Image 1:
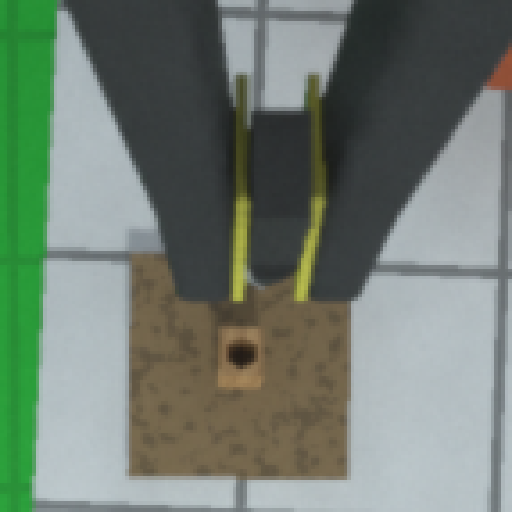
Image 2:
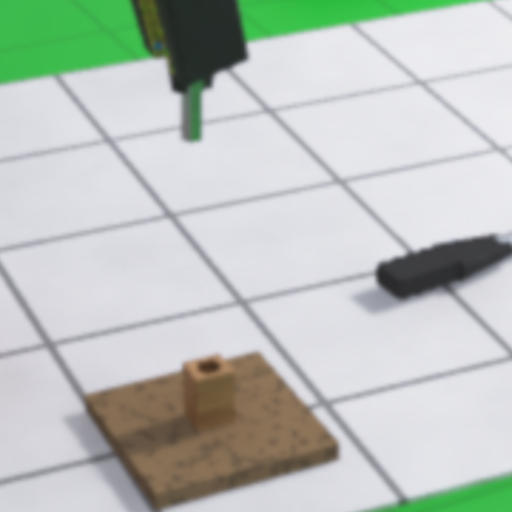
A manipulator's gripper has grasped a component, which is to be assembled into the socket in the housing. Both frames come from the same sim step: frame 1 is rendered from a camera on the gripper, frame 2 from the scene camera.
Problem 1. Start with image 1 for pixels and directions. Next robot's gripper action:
Tilt the component's upper end 2 deg up in the image, pivoting on its tip. Shift the component 1.4 mm left and 1.5 mm down in the image. Then guide it straight in.
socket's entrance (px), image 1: (241, 352)
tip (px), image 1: (261, 270)
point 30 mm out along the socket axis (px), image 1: (246, 320)
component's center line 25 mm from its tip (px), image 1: (270, 227)
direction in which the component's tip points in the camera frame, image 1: [0.00, 0.00, 1.00]
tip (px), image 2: (191, 138)
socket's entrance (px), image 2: (208, 366)
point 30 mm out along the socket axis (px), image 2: (204, 254)
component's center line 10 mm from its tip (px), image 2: (192, 95)
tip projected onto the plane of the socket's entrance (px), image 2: (200, 365)
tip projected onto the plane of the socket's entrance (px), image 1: (248, 344)

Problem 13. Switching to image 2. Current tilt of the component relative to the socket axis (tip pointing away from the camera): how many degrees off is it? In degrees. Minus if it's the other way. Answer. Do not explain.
-1
